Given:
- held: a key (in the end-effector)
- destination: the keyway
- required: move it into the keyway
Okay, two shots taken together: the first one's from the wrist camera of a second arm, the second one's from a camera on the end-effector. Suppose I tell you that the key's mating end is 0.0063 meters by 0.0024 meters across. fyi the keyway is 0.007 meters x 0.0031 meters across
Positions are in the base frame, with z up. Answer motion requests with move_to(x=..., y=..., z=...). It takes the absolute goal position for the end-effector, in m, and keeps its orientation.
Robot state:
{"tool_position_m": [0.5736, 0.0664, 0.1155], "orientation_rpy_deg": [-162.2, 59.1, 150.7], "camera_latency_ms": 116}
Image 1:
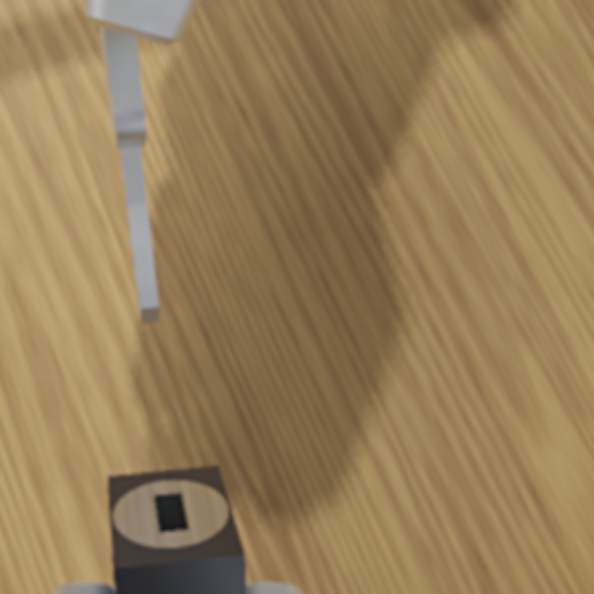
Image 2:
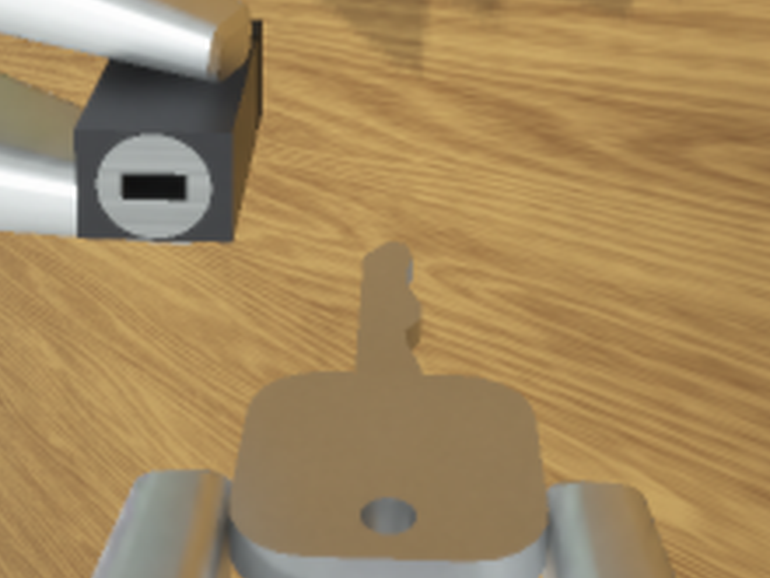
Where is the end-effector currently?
[0.5736, 0.0664, 0.1155]
